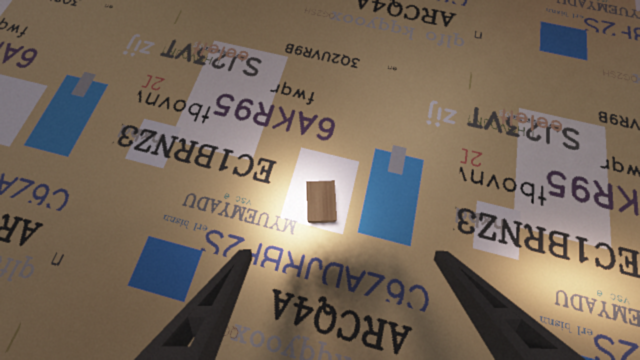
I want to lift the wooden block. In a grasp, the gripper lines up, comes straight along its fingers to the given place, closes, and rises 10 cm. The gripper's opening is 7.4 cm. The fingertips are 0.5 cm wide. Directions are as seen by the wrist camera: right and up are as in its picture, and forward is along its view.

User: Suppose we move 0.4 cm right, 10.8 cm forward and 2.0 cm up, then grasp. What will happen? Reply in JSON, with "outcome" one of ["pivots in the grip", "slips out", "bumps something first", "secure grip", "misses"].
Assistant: {"outcome": "secure grip"}
